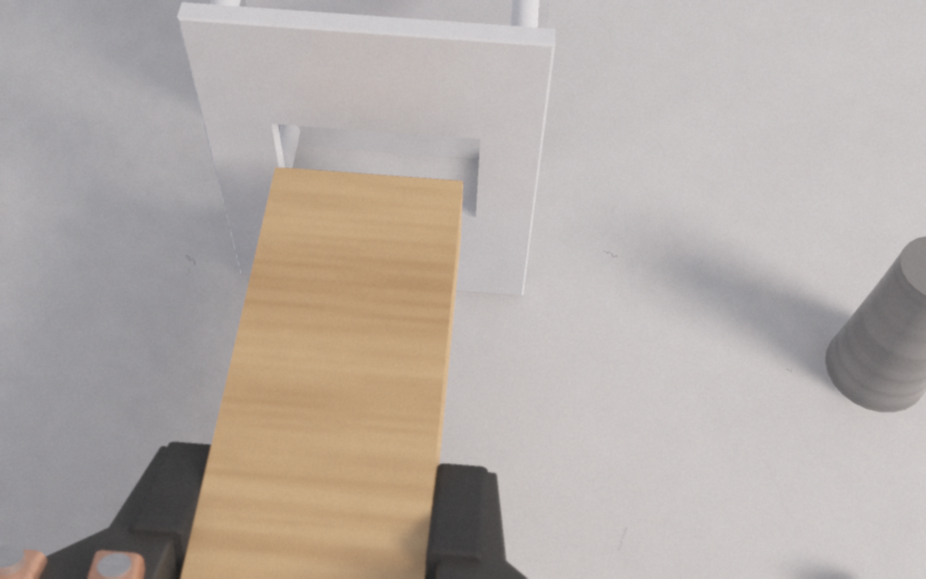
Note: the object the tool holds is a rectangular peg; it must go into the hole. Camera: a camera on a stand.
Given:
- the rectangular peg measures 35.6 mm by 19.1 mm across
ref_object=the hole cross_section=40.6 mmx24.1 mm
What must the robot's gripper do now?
Shift the rectangular peg 1.7 mm away from the camera. Then guide it straight in.
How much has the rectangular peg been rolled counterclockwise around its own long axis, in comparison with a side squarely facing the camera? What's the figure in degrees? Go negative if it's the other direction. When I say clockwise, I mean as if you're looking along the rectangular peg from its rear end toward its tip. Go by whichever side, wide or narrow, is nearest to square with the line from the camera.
8.1
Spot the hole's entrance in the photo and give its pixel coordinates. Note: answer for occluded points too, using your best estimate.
(378, 172)
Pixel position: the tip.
(371, 201)
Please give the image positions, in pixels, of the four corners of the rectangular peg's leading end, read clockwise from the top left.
(282, 167), (457, 180), (455, 234), (292, 221)
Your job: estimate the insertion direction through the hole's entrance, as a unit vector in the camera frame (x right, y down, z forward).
[0.07, -0.82, 0.57]
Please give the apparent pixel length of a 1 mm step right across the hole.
5.0
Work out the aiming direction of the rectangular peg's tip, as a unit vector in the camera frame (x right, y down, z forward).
[0.07, -0.82, 0.57]
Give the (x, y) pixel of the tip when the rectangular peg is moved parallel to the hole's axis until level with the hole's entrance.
(377, 166)
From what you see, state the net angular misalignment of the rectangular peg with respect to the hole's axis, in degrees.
0.0°
